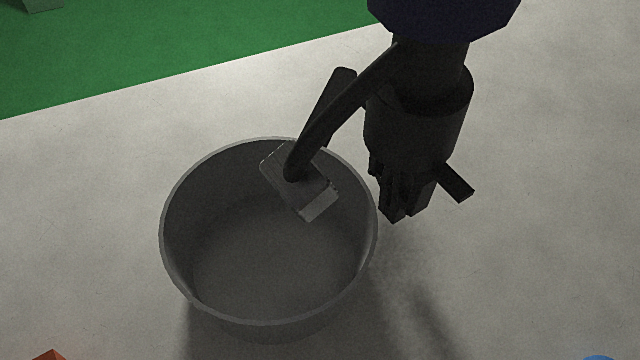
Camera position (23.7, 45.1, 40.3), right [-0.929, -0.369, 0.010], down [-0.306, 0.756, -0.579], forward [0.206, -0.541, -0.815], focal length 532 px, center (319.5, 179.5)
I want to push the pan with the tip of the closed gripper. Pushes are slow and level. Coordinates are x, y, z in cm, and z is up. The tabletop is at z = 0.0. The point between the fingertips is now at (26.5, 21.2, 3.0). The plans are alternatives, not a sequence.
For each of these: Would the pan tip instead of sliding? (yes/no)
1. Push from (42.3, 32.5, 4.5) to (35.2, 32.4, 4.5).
no
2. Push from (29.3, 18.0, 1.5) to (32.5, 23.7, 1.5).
no
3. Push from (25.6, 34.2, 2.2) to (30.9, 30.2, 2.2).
no
